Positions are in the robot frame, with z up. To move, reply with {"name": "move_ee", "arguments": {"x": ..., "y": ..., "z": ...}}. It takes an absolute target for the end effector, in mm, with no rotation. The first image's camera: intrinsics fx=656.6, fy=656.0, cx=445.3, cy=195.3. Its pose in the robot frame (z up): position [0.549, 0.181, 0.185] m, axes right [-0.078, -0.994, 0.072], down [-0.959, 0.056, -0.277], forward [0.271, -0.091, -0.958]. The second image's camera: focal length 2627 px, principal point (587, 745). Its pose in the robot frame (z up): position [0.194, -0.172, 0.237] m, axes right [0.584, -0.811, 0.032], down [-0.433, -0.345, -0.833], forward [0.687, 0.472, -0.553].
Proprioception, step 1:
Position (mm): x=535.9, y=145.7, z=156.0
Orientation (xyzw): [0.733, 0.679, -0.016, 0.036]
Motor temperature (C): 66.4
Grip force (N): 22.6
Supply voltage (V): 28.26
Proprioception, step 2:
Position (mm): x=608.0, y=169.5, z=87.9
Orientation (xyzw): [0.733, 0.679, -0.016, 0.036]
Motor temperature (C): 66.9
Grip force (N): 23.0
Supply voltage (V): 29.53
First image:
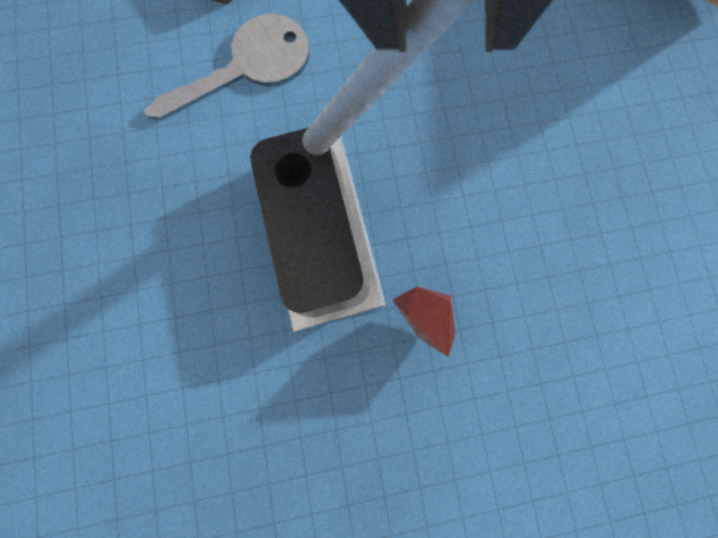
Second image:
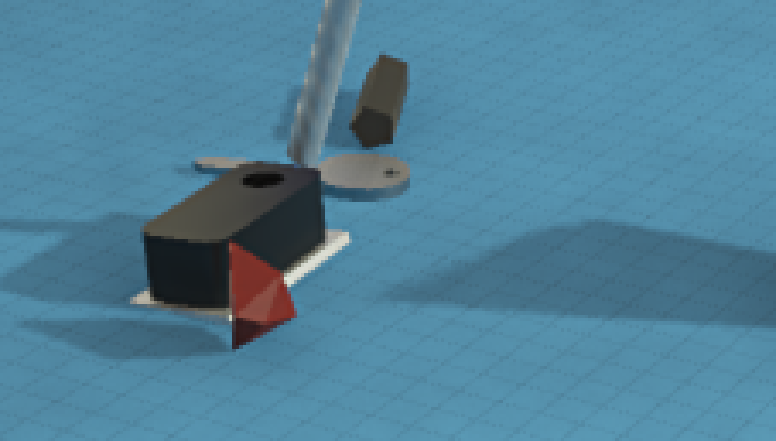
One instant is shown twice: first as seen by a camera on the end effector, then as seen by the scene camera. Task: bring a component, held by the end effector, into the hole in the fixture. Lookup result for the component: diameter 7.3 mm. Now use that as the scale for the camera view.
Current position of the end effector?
x=608.0, y=169.5, z=87.9
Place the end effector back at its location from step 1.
{"name": "move_ee", "arguments": {"x": 535.9, "y": 145.7, "z": 156.0}}
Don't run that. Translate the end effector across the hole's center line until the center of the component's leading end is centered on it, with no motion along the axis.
{"name": "move_ee", "arguments": {"x": 602.3, "y": 176.8, "z": 87.3}}
